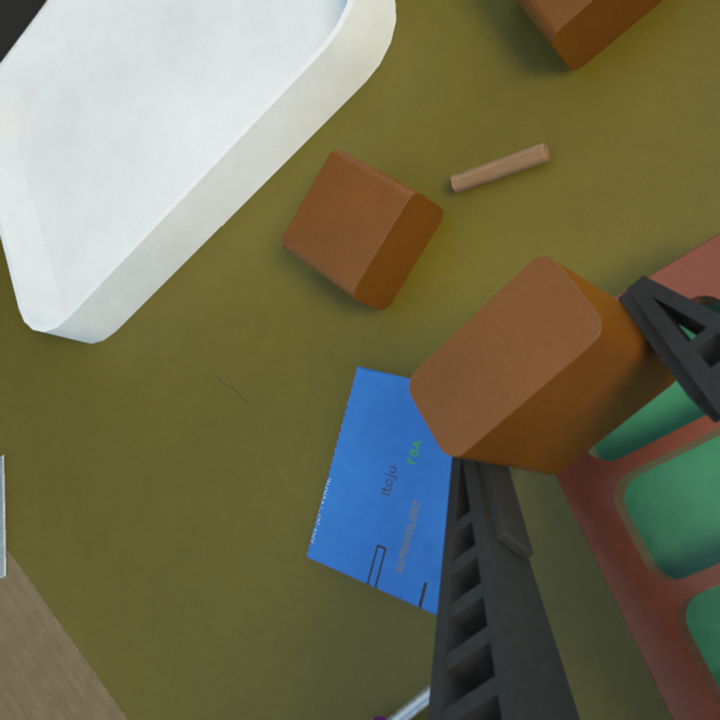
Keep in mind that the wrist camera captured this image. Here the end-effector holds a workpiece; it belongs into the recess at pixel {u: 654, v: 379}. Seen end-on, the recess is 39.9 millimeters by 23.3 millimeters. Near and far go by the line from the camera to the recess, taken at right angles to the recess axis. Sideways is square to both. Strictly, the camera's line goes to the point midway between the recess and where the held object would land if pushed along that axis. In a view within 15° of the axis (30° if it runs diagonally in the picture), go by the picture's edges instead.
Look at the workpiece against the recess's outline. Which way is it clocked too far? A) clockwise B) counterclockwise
B
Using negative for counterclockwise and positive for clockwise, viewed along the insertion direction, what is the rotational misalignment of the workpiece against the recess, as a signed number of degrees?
-9°
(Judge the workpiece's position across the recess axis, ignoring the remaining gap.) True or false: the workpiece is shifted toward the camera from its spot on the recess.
False
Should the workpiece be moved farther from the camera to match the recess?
No
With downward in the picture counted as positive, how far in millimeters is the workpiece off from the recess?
+9.2 mm
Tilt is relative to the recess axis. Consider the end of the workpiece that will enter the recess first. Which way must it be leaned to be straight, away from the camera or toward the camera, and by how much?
Away from the camera, 6°
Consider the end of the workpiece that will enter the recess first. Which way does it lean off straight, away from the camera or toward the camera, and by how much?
Toward the camera, 6°
